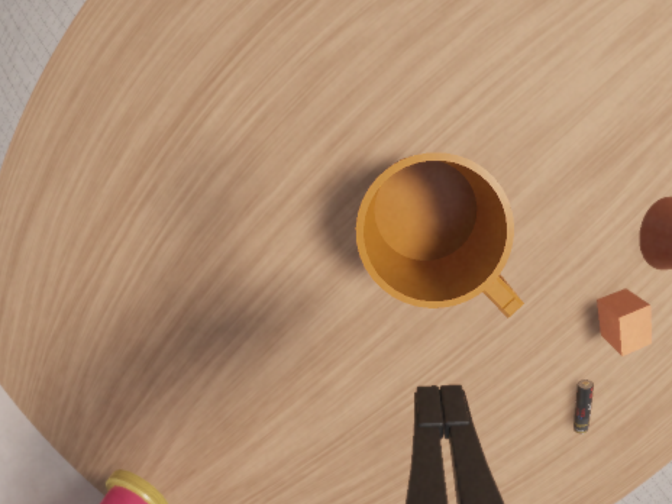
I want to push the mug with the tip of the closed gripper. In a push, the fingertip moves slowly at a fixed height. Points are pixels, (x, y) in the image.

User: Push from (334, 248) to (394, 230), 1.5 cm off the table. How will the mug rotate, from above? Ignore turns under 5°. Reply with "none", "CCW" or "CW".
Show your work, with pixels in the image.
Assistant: In the image, it goes mostly right.
The center of mass is at (436, 225). Projected to the push's height, it's at (434, 220).
The push's line passes through the center of mass.
Pushing right, through the center of mass, slides it with almost no turn.
Answer: none
